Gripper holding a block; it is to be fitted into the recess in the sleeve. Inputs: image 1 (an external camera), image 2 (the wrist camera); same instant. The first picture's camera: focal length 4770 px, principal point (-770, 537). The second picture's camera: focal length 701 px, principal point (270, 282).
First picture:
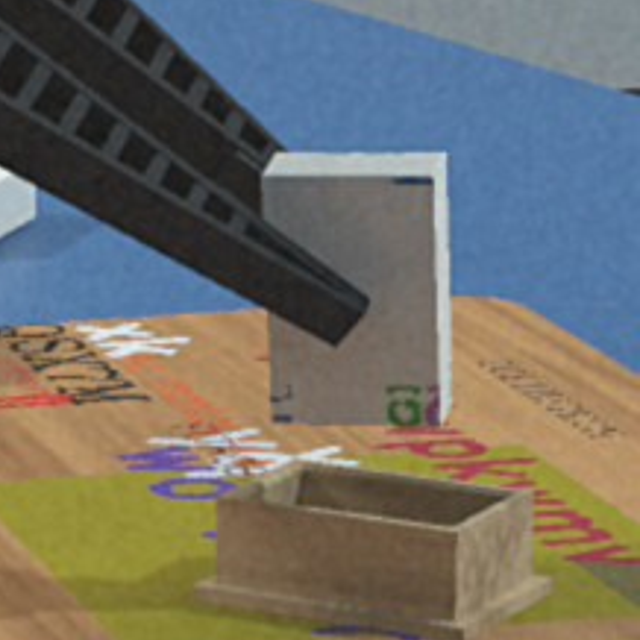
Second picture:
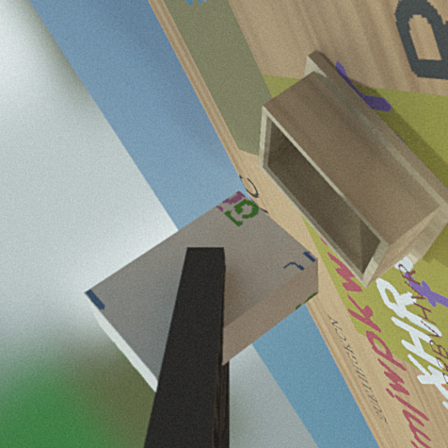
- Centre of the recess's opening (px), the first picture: (374, 493)
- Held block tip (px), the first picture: (362, 413)
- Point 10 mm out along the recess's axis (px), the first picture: (375, 415)
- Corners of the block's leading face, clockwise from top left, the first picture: (285, 398), (452, 401), (440, 427), (271, 424)
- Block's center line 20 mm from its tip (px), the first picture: (356, 258)
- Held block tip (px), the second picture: (278, 241)
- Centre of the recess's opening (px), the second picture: (316, 201)
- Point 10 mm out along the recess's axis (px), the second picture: (272, 233)
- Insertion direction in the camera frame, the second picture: [0.78, -0.58, 0.24]
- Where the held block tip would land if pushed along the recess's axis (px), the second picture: (323, 208)
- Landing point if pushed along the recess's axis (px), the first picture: (360, 492)
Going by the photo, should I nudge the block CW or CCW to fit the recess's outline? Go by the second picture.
Nudge it 17.0° CW.
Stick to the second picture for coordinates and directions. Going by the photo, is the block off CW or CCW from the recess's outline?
It's off 17.0° CCW.
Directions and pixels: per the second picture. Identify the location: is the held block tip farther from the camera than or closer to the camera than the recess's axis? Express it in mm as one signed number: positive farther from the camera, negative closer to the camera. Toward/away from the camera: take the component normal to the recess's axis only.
-0.6
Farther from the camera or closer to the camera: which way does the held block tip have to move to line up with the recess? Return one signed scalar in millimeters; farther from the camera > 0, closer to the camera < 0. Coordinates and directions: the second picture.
0.6
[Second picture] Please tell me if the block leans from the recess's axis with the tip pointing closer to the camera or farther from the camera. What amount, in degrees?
5.6° farther
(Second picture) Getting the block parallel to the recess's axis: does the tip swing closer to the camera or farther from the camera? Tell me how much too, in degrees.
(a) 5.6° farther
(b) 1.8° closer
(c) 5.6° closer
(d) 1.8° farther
c
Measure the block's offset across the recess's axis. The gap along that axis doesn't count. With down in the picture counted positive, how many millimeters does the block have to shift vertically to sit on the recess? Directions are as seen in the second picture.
-1.7 mm
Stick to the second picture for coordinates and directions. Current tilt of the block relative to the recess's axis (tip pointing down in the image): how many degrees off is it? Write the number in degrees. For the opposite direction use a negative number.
1.1
